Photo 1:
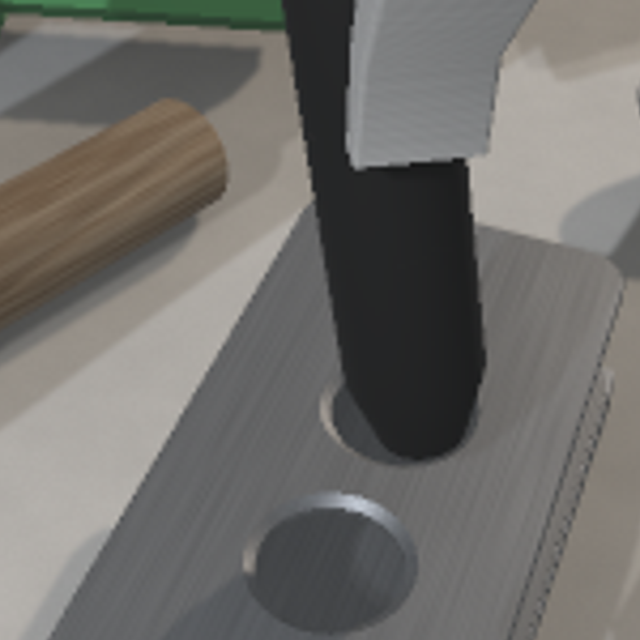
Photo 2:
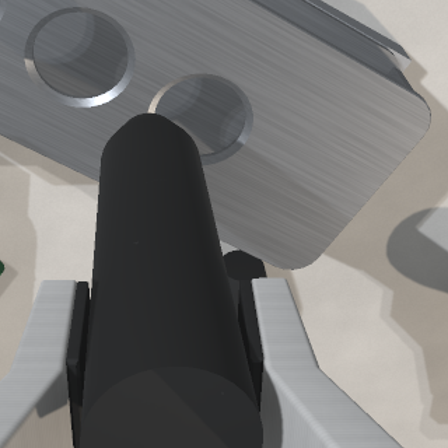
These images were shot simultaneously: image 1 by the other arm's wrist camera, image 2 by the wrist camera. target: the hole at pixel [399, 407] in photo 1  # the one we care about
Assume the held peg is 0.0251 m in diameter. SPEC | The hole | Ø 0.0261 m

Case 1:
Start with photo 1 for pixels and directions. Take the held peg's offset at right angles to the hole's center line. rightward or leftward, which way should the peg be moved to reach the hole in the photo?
leftward
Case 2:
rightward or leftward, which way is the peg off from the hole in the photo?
rightward
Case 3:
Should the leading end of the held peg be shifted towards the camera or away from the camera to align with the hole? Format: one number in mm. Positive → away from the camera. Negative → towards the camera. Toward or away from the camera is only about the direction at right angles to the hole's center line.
+14
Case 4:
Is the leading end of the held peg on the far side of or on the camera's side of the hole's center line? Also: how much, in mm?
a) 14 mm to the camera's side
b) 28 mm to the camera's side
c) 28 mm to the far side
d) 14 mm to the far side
a
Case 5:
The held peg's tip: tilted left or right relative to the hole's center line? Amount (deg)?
right, 9°
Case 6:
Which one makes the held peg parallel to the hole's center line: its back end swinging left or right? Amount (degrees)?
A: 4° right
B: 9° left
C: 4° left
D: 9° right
D
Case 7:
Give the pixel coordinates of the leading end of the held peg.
(421, 425)
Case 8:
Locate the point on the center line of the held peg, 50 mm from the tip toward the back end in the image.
(393, 208)
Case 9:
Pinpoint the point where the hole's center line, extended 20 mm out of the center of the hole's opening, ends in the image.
(405, 330)
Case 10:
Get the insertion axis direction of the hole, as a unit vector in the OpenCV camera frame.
[-0.05, 0.80, 0.60]
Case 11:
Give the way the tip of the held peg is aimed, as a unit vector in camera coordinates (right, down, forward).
[0.10, 0.80, 0.58]
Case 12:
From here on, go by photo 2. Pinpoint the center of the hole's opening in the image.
(200, 121)
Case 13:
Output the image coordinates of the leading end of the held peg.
(148, 141)
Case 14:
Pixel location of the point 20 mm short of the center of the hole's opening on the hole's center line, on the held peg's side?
(203, 160)
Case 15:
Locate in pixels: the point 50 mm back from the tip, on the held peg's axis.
(156, 238)
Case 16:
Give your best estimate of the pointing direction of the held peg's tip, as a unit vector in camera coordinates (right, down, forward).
[-0.05, -0.29, 0.96]
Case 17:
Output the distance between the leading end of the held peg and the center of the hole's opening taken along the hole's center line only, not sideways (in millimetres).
10 mm
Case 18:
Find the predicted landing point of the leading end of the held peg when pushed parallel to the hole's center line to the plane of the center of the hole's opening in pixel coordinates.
(149, 122)
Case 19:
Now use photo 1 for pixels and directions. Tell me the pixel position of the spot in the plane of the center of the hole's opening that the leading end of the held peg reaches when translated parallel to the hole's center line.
(418, 464)
